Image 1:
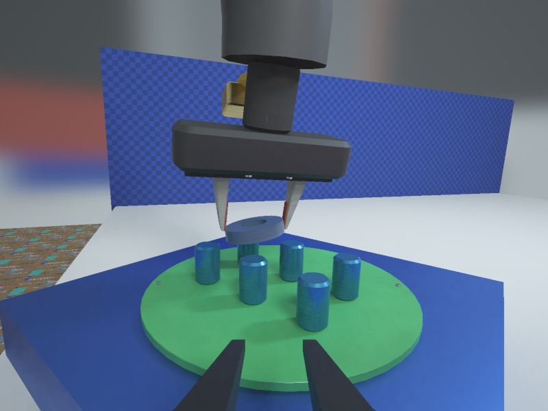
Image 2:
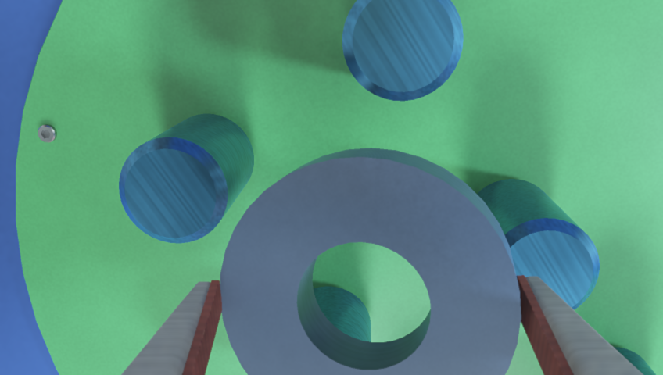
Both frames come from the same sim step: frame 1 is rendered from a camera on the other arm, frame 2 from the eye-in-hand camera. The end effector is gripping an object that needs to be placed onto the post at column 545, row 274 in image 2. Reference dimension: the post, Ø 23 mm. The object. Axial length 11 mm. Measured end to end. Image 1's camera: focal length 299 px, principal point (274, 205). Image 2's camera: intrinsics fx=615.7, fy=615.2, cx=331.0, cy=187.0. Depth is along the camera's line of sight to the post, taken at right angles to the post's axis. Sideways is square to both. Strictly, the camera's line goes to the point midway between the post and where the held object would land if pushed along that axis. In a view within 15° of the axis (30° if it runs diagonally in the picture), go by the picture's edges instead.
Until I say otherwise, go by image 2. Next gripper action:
Tilt the object's rear end 7.5° right and 7.0° to the far side, pivoting on its leading end. Shift the object 33 mm right and 14 mm to the far side. Then push it straight on.
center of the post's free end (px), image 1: (292, 243)
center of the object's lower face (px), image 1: (255, 235)
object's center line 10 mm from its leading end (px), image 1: (253, 224)
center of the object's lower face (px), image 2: (372, 284)
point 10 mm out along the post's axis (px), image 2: (560, 295)
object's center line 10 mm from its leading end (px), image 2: (363, 304)
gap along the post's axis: 10 mm
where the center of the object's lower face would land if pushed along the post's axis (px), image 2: (371, 264)
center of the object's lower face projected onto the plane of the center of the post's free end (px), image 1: (255, 245)
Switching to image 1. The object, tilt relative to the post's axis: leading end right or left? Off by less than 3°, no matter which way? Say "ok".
right
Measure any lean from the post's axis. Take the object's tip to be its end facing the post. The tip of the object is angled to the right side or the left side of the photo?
It is angled to the right side.
